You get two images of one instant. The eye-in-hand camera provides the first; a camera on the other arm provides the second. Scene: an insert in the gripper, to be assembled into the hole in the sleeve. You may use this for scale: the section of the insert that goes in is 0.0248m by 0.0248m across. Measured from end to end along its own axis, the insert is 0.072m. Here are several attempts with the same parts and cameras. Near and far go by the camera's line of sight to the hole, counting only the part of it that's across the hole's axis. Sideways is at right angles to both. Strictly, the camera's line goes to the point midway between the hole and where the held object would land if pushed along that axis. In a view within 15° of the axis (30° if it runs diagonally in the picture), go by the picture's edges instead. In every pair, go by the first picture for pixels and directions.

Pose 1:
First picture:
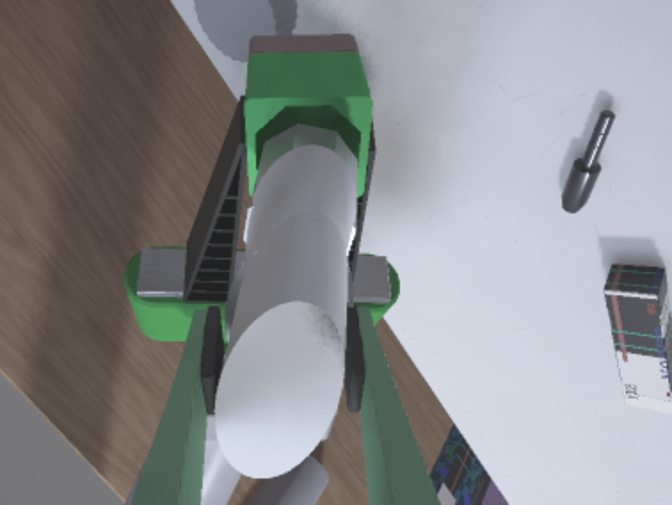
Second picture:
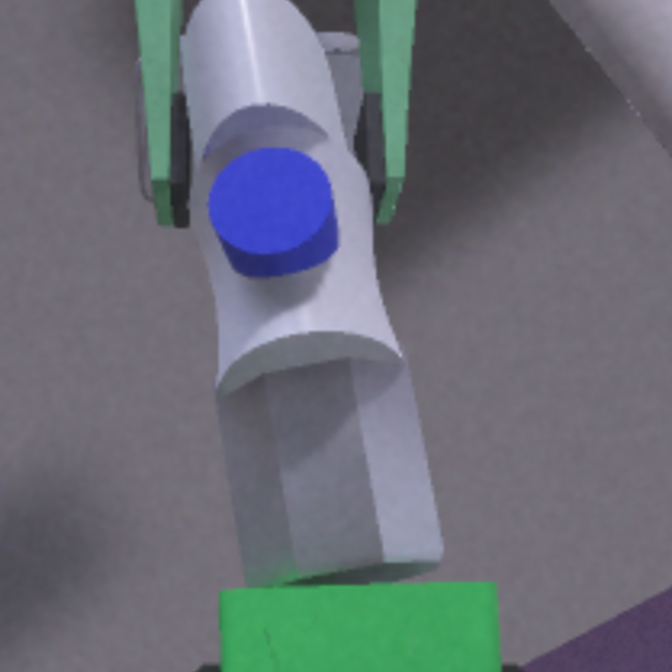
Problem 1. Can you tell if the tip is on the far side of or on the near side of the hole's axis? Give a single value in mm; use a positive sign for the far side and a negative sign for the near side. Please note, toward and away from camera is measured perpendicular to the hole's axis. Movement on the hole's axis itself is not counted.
2
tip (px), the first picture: [308, 163]

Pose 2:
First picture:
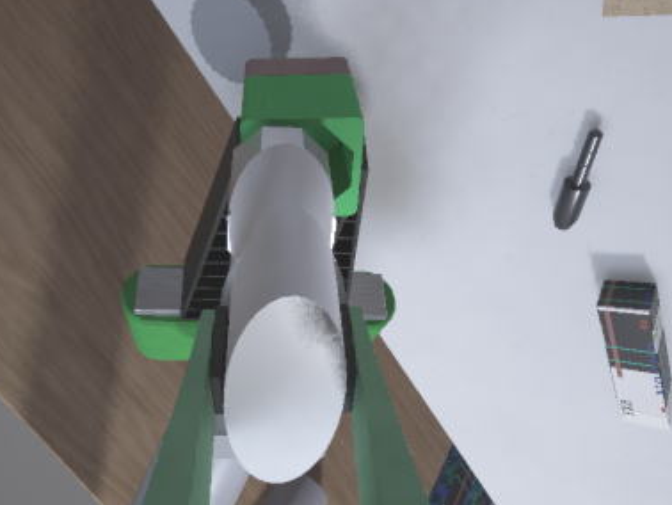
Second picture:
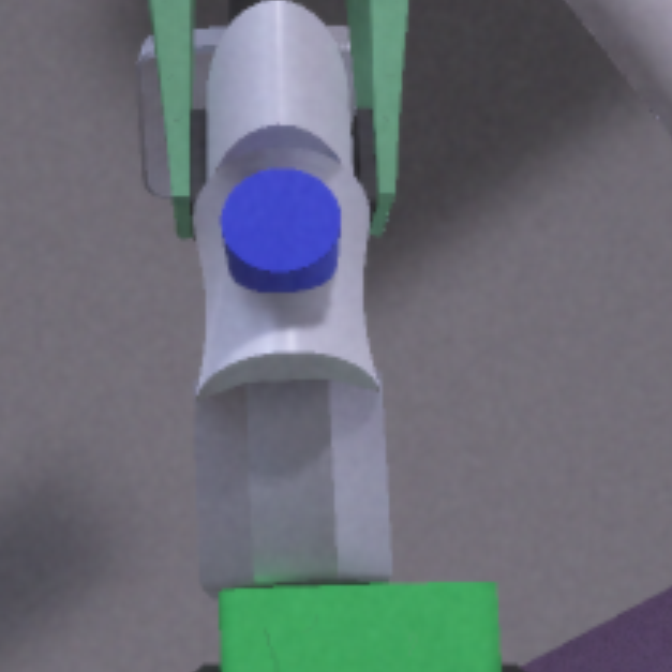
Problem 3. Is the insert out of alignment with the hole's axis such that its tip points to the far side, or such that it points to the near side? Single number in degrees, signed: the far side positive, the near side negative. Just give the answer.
-2
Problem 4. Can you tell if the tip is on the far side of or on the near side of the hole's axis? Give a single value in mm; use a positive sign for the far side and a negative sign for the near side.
-4
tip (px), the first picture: [279, 164]

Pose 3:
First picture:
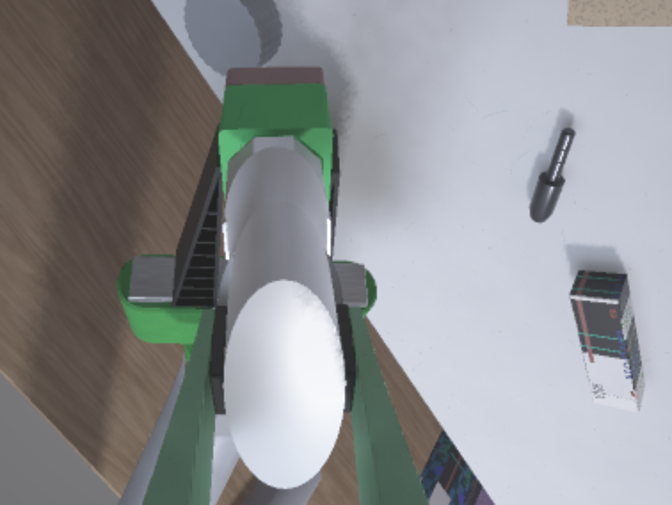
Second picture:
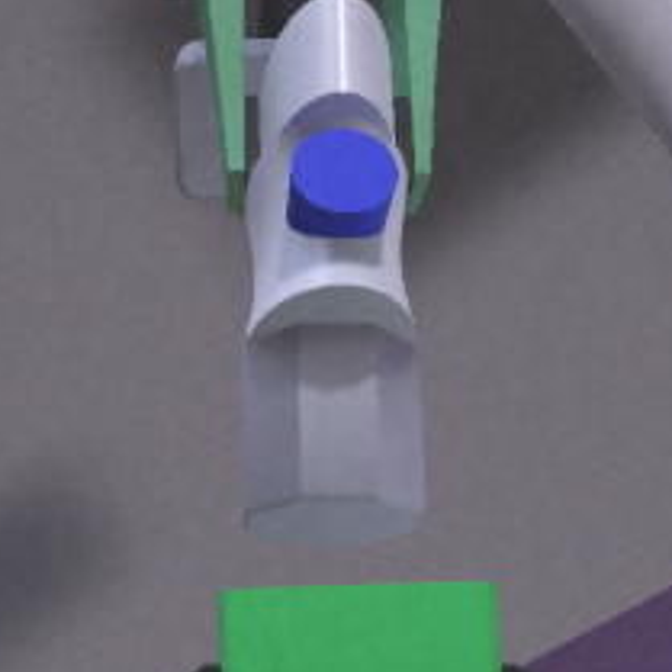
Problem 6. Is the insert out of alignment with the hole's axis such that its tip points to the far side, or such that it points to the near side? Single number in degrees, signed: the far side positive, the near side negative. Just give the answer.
4
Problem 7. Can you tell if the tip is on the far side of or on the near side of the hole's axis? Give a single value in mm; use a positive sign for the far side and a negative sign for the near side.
-9
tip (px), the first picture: [274, 174]

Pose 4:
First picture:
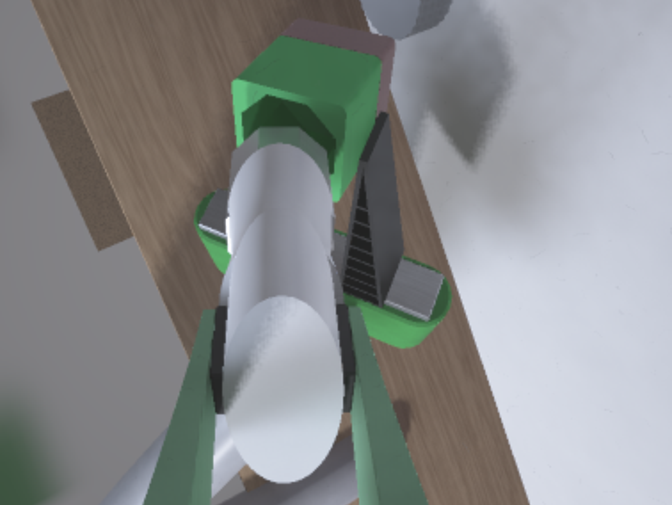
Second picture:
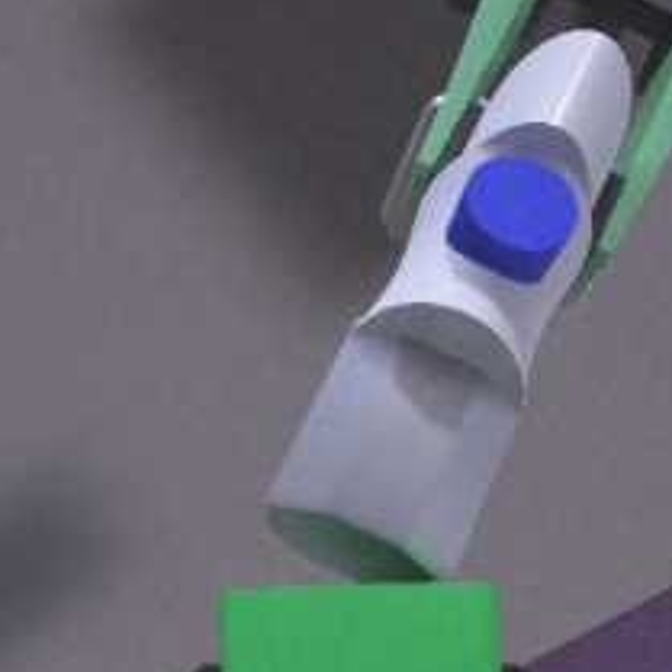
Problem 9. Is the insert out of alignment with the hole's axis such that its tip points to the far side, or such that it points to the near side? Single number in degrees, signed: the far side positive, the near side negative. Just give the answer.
18
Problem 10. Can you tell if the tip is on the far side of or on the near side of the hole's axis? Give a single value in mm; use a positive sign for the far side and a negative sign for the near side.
2
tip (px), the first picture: [279, 164]

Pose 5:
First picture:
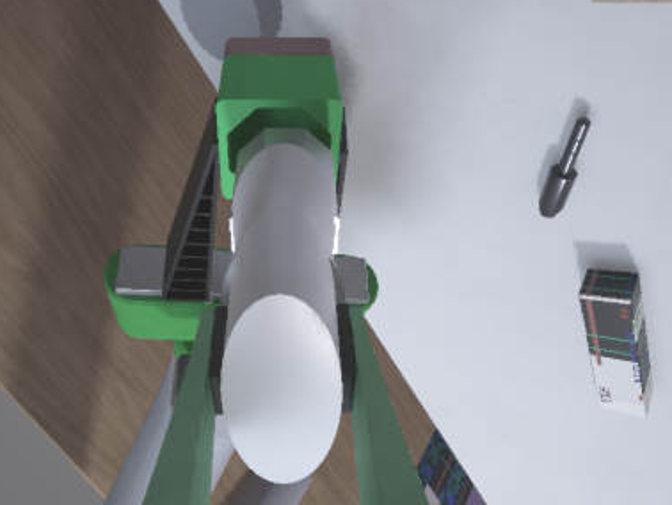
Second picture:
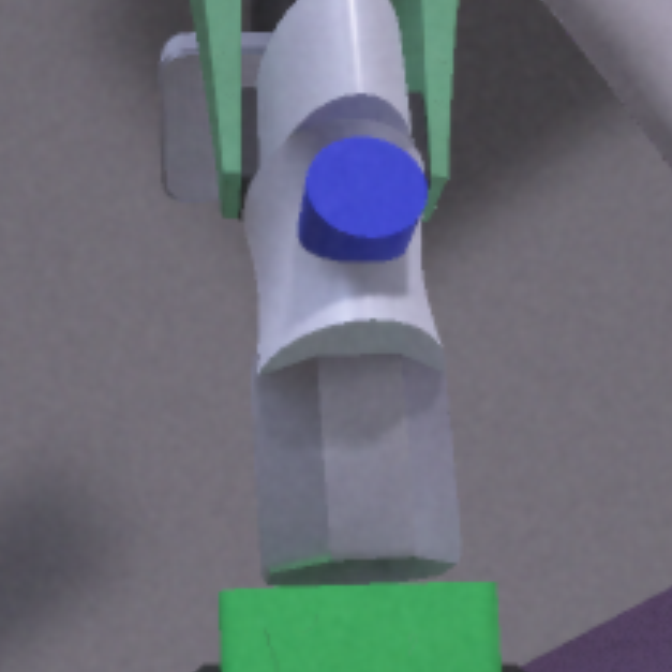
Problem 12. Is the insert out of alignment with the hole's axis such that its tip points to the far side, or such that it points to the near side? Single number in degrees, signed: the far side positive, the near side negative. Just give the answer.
0
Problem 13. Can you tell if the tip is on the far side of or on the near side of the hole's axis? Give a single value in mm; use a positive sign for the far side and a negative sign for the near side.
2
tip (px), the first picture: [285, 165]
